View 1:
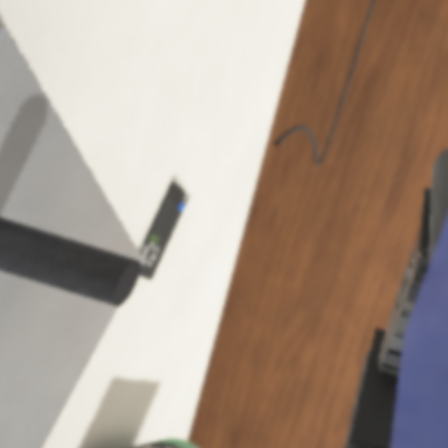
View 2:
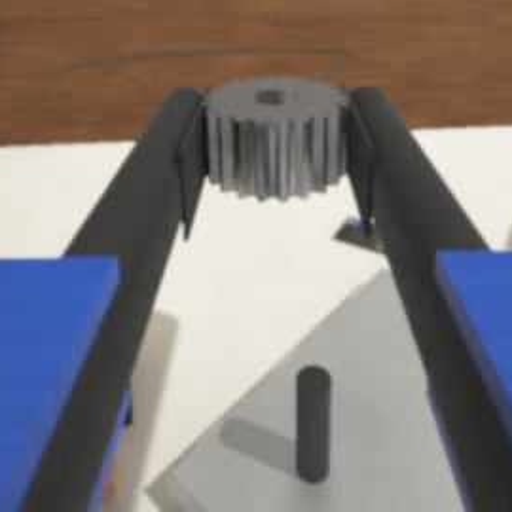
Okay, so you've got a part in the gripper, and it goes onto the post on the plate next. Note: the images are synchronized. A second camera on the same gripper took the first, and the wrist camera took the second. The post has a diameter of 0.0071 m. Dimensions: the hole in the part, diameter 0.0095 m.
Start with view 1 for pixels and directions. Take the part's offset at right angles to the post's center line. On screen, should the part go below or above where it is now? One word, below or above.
below

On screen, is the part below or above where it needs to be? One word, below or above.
above

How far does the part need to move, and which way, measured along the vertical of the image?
12.5 mm toward the bottom

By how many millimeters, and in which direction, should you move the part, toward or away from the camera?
10.2 mm toward the camera

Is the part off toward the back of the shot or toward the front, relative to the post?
Toward the back

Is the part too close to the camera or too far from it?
Too far
